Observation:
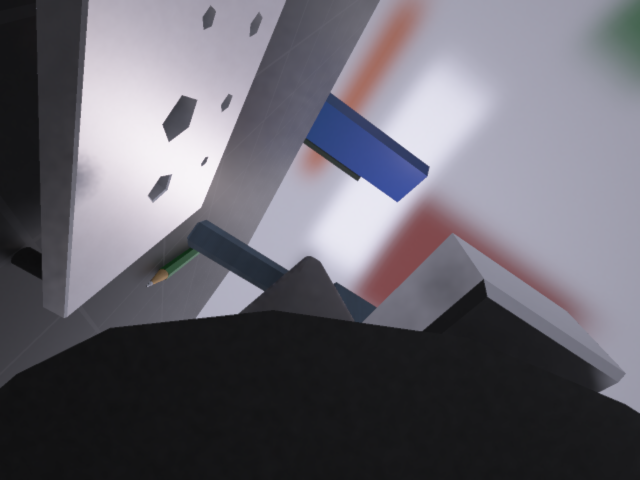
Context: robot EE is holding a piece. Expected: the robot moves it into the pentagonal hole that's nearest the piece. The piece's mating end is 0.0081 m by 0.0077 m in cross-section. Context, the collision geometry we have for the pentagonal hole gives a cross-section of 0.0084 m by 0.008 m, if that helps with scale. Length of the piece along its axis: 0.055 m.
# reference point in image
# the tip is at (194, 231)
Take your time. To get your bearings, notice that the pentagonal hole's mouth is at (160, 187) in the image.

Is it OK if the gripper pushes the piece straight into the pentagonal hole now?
Not yet. Twist the piece 9 deg counterclockwise, as seen from its rear end. Move the piece 4.7 mm up in the image and 2.7 mm farther from the camera. Then slide it straight in.
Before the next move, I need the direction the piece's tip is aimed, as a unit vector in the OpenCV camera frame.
[-0.83, -0.54, -0.14]
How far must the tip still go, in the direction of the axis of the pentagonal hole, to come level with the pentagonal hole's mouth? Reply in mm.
13.8 mm
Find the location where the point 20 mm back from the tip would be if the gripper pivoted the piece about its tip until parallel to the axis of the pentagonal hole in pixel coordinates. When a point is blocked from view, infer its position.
(261, 272)
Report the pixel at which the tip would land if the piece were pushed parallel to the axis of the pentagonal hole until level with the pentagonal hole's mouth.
(145, 200)
